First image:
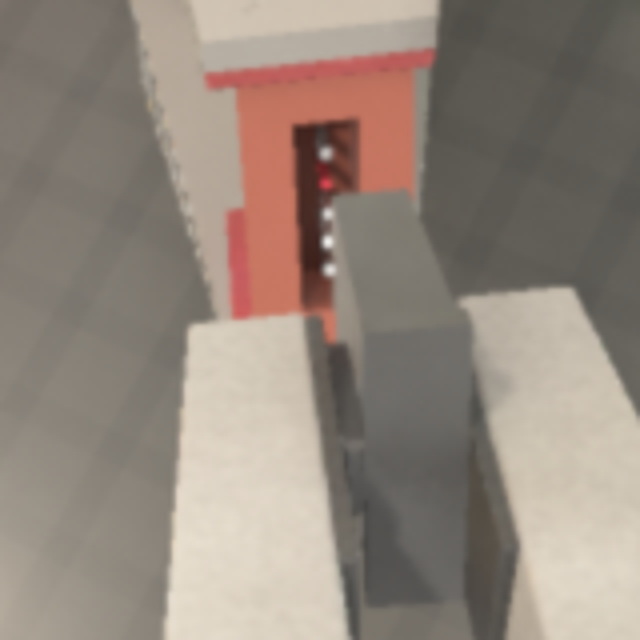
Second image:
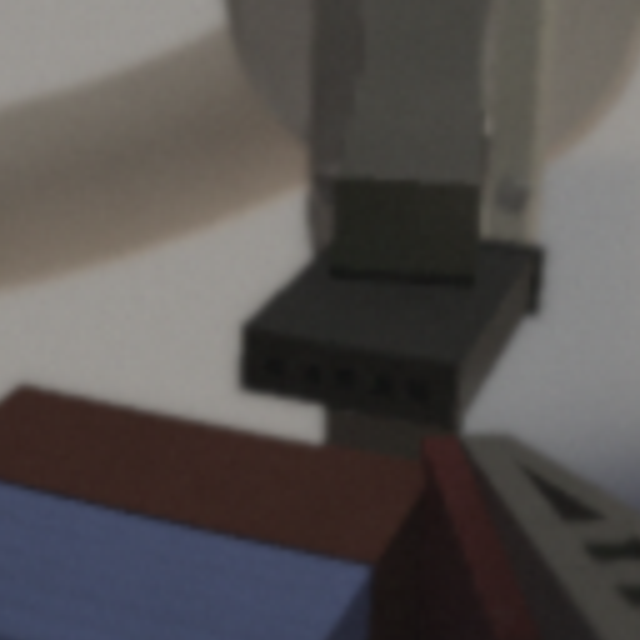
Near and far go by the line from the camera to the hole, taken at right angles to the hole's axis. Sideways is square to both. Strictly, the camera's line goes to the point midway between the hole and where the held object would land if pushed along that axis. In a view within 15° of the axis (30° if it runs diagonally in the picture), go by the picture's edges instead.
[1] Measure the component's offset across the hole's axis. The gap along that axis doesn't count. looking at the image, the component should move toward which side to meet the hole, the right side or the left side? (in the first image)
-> the left side
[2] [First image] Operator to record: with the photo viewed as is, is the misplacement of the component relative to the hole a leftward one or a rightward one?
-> Rightward
